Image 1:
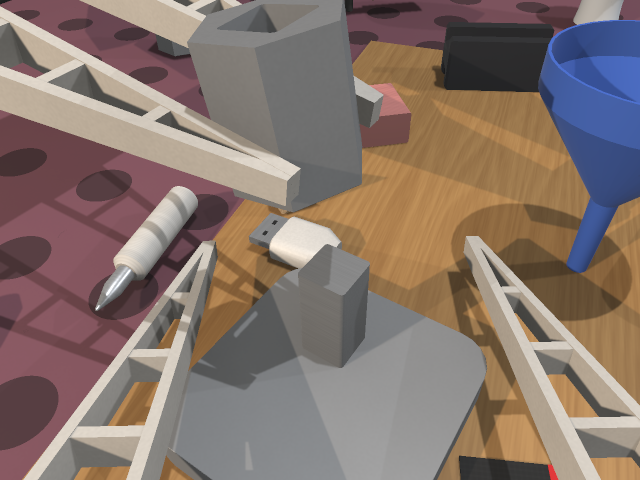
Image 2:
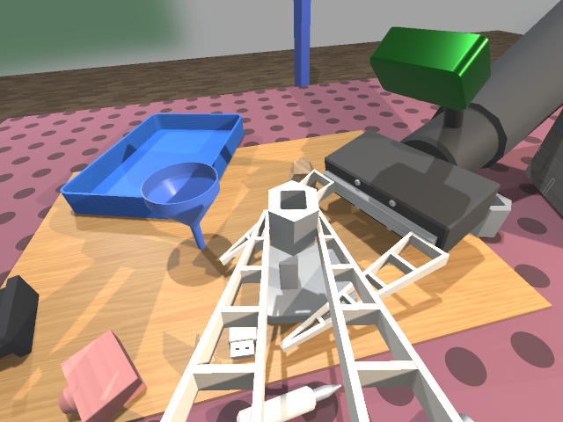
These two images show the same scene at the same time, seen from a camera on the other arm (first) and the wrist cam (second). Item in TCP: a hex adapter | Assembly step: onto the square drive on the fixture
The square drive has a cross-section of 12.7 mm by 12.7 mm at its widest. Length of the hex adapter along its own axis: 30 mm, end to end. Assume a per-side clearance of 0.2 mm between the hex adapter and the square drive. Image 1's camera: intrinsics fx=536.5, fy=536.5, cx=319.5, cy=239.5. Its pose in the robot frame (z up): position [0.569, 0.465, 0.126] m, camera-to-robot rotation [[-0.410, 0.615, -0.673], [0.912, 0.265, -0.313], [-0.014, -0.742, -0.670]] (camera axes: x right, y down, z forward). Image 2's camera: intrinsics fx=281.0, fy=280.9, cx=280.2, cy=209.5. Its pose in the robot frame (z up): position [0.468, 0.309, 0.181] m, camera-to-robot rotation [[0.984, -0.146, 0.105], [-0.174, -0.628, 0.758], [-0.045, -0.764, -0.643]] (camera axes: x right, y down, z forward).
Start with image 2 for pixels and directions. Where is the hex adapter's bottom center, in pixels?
[292, 235]

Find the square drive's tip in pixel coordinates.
[288, 256]

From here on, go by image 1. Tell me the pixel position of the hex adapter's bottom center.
[300, 171]

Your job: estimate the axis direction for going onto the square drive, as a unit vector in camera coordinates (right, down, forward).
[0.01, 0.74, 0.67]

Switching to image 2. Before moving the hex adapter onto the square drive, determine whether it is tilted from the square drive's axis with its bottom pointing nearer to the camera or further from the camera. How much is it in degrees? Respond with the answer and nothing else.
8.7° further

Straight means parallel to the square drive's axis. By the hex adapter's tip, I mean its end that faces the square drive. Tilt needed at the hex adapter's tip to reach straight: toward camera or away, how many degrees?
Toward, 8.7°

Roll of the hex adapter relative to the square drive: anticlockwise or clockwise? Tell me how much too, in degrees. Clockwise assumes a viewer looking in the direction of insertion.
0.0°

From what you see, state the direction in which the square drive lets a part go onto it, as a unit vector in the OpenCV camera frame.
[0.04, 0.76, 0.64]

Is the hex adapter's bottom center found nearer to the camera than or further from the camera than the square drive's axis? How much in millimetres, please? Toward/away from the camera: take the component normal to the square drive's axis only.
6.4 mm nearer

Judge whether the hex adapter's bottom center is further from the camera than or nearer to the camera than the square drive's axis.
nearer

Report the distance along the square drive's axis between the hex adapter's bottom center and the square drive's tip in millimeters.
26.6 mm

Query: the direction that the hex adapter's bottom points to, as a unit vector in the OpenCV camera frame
[0.01, 0.66, 0.75]

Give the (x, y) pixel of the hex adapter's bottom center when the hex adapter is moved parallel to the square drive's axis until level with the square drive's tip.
[292, 264]

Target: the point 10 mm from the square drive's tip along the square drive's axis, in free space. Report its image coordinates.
[287, 246]

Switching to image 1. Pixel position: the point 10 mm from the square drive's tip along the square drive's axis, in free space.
[334, 236]

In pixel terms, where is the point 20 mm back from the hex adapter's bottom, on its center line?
[280, 76]

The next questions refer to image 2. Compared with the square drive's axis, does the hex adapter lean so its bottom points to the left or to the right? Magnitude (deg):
1.9° left

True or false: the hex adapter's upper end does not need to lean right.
true

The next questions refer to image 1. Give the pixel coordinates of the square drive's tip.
[334, 268]

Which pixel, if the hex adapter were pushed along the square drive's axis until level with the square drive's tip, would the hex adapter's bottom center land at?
[305, 264]

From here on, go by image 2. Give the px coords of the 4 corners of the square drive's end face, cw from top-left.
[278, 250], [297, 249], [298, 264], [278, 264]

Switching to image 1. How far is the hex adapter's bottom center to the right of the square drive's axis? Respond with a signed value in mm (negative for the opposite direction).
-6.8

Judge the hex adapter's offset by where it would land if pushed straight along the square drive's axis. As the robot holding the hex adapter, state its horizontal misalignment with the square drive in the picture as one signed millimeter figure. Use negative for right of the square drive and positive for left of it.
+6.8 mm
